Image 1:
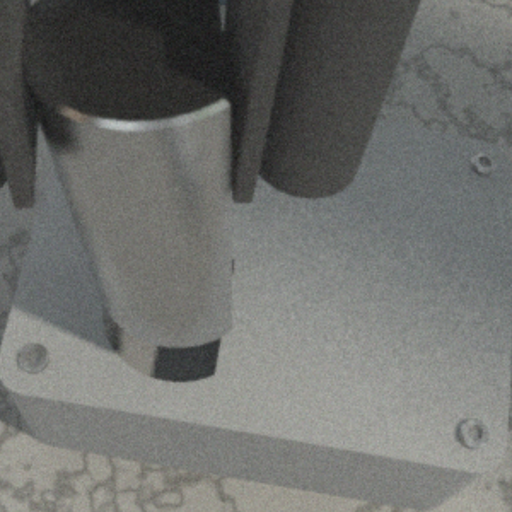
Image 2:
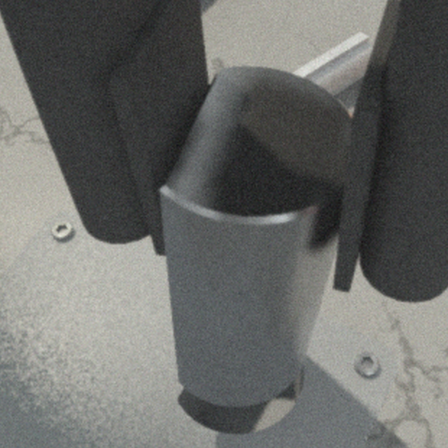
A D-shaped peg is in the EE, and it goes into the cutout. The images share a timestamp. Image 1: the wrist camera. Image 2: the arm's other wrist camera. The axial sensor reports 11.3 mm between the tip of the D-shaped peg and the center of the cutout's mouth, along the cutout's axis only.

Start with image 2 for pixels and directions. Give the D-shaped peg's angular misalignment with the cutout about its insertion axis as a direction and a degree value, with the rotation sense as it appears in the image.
anticlockwise 12 deg

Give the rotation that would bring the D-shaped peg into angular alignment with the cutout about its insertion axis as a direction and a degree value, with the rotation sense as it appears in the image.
clockwise 12 deg

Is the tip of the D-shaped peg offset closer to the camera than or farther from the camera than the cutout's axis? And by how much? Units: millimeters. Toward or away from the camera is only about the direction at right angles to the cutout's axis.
0.2 mm closer

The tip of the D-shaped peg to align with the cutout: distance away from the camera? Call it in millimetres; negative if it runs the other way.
+0.2

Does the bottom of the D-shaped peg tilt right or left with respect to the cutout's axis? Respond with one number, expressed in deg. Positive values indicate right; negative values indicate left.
-3

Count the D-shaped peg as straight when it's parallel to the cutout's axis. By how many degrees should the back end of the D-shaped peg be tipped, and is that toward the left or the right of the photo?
3°, toward the left.

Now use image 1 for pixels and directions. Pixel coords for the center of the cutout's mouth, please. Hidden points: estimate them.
(179, 308)

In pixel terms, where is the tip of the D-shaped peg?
(179, 271)

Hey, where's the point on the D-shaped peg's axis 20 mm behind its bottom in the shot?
(168, 190)

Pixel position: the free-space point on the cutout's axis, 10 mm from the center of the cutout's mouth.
(179, 277)

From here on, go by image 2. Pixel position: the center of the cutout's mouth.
(237, 371)

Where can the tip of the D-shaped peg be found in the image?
(235, 341)

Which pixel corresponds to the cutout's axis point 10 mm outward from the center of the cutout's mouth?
(236, 344)

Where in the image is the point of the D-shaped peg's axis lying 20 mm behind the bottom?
(240, 273)

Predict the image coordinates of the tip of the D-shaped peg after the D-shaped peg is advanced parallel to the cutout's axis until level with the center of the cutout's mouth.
(236, 372)

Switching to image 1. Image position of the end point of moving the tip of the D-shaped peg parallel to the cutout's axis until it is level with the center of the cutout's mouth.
(180, 307)
